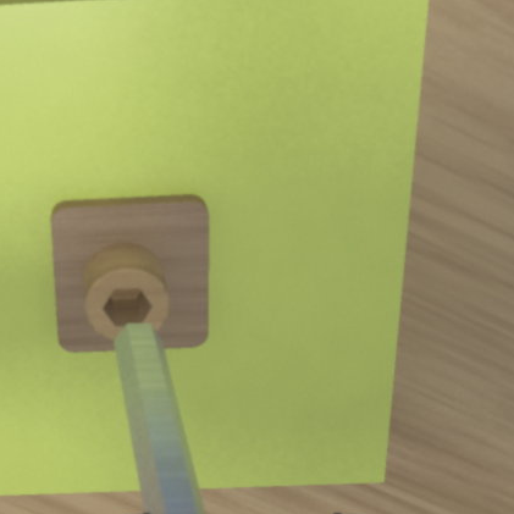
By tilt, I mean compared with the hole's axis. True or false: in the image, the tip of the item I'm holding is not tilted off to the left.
False
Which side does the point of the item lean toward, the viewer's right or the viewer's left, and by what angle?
The viewer's left, 2.4°
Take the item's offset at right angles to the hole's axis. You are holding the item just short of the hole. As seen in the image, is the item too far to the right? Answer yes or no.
Yes
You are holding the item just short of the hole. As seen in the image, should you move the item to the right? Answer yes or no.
No
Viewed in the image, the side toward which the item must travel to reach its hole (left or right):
Left
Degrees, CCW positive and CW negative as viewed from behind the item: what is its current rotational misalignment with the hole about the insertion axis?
-3.9°
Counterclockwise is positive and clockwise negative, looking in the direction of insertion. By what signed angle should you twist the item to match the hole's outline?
+3.9°
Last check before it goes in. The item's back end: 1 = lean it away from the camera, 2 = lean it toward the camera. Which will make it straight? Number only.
2
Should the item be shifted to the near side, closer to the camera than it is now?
Yes
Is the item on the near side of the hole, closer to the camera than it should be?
No
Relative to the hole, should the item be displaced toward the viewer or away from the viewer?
Toward the viewer
